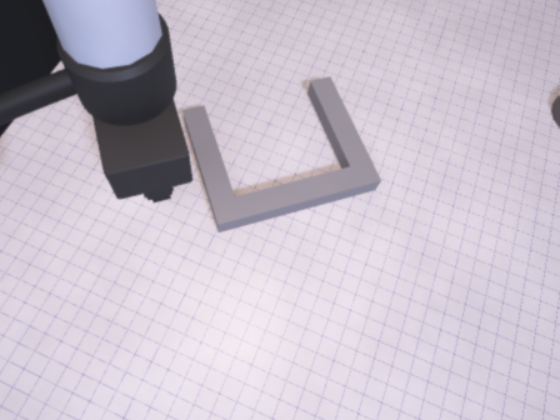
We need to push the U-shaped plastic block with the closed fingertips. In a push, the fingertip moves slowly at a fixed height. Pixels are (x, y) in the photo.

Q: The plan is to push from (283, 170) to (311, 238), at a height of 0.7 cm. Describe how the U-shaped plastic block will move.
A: It slides along with almost no turn.
